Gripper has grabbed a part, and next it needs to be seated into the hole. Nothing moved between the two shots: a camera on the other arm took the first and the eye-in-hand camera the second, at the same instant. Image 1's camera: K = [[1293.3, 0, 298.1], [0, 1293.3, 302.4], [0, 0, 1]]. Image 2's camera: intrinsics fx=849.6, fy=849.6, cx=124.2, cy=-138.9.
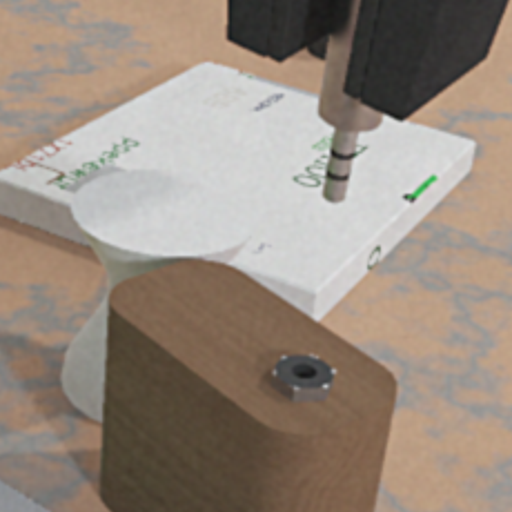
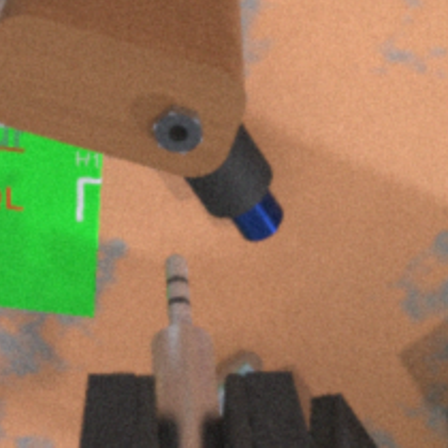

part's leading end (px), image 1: (332, 198)
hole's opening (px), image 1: (304, 371)
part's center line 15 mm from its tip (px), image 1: (351, 108)
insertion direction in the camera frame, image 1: [-0.12, 0.85, 0.51]
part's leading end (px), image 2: (175, 259)
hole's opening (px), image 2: (178, 133)
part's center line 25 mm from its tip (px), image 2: (187, 423)
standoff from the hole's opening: 30.3 mm
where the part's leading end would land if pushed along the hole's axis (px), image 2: (181, 135)
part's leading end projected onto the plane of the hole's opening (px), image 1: (307, 374)
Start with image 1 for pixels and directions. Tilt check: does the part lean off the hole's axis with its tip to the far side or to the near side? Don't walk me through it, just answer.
far side
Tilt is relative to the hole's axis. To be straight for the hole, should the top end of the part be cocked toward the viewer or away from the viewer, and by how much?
Away from the viewer, 9°
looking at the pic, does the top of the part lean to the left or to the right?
right
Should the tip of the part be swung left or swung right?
It should be swung right.
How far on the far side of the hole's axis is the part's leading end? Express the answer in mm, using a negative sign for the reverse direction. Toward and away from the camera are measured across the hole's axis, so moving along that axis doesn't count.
-0.6
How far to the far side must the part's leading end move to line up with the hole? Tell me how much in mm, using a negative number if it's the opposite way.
0.6
